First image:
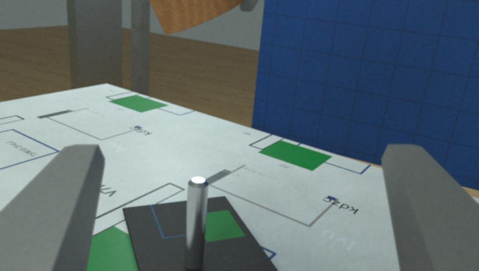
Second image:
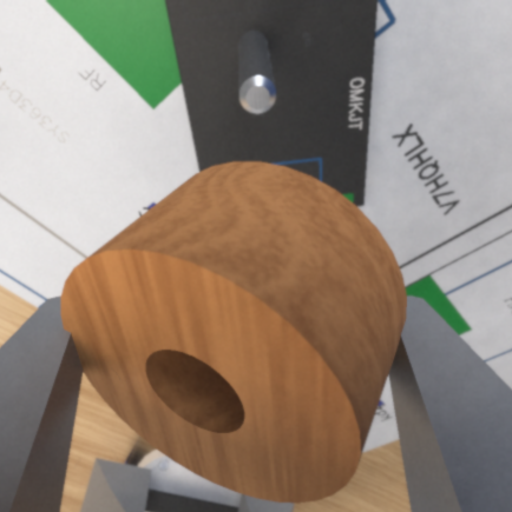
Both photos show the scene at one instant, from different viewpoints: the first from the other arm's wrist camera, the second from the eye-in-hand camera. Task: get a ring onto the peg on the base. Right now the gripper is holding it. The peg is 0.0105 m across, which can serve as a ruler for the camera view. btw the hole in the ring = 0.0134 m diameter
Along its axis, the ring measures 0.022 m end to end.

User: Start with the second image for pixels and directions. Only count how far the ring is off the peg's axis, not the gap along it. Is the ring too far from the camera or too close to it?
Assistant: Too close to the camera, by 2 mm.
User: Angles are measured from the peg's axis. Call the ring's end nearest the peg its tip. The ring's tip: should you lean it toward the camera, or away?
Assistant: toward
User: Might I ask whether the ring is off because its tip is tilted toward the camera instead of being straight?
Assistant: No
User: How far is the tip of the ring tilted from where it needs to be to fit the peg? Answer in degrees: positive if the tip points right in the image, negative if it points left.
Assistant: +26.9°
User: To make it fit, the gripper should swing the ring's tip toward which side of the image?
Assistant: Left
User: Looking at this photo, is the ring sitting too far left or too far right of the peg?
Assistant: It's sitting too far left.
